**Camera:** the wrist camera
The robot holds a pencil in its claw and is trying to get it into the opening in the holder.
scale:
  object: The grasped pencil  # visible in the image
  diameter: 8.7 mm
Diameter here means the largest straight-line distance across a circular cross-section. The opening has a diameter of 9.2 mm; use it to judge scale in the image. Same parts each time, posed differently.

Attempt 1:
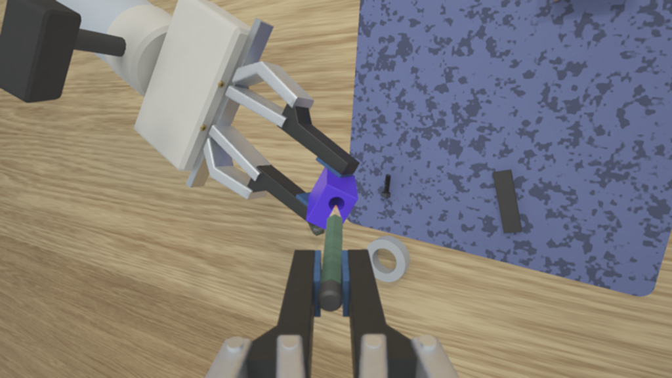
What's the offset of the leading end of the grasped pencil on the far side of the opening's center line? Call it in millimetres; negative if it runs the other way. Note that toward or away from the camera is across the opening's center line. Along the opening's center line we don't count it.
-4.2
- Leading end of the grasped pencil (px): [335, 206]
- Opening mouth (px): [336, 204]

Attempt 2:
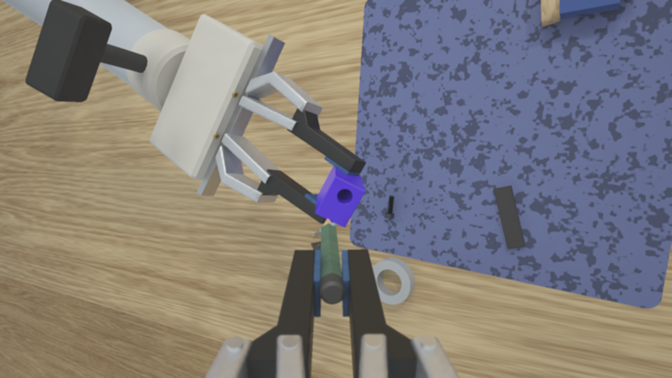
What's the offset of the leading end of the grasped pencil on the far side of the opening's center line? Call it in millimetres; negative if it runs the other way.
+5.9
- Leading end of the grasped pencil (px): [327, 219]
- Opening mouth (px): [344, 196]

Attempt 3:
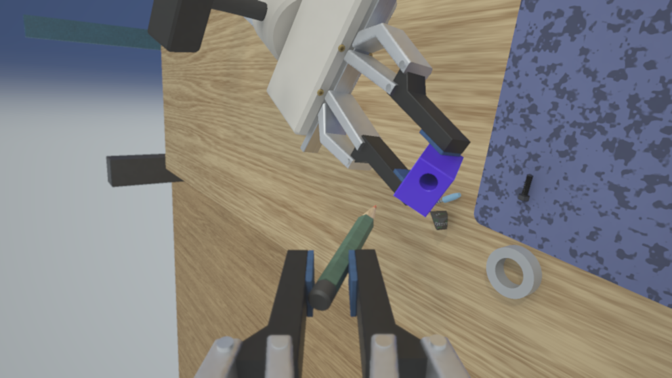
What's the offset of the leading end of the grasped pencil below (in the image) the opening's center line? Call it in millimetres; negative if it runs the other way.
+16.8
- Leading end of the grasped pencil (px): [375, 205]
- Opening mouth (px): [428, 182]
